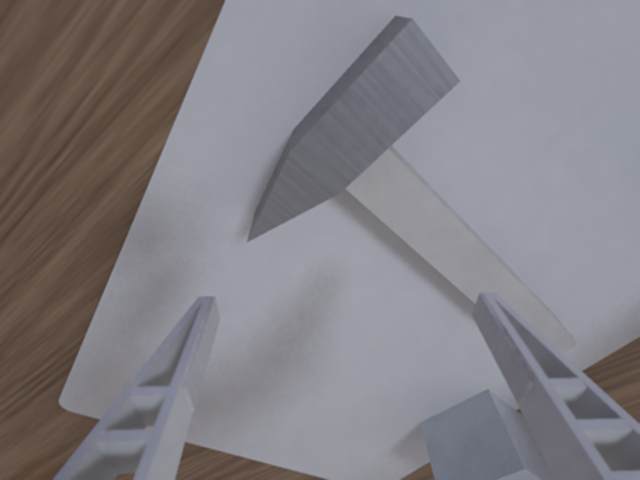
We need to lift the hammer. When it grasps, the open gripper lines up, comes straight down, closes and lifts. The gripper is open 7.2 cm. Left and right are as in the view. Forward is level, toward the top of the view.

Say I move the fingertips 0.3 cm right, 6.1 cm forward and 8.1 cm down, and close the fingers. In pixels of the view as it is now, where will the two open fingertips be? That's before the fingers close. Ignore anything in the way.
(246, 31) and (439, 32)

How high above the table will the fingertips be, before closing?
0.6 cm

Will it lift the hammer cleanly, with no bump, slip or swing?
No.
